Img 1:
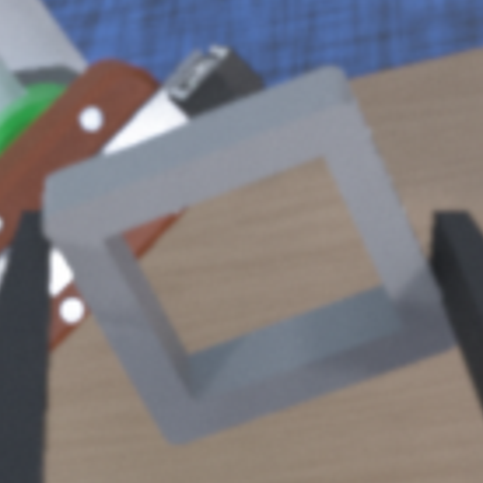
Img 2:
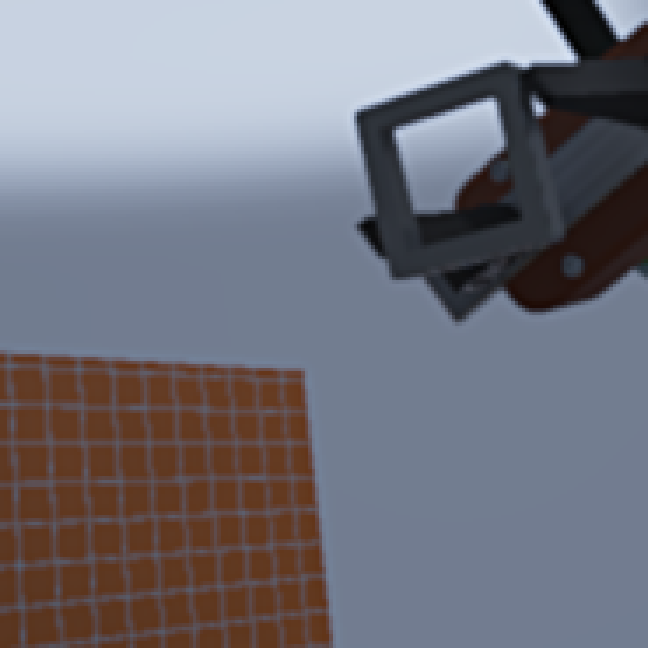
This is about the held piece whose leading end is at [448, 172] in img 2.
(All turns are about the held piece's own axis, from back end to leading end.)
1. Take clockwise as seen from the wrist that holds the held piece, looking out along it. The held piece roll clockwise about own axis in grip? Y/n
no

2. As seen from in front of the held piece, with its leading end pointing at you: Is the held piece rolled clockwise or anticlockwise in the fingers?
clockwise
